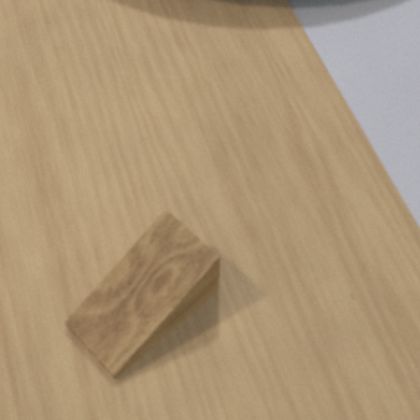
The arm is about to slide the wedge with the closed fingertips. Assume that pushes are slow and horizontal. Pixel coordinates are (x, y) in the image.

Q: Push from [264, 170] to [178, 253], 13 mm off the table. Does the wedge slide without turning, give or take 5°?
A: Yes
